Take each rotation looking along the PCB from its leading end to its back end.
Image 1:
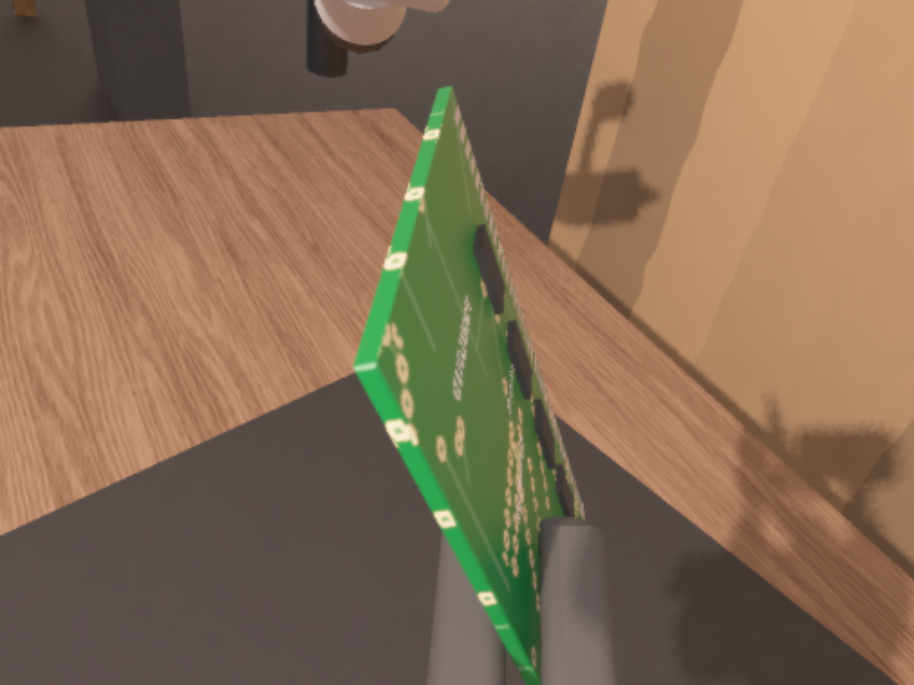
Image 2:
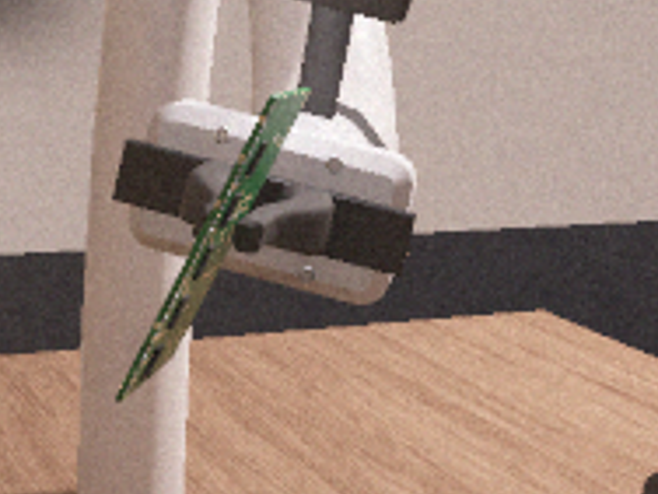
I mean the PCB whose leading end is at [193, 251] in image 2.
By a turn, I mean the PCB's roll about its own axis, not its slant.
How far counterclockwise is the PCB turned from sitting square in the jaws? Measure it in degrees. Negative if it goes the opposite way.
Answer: -13.8
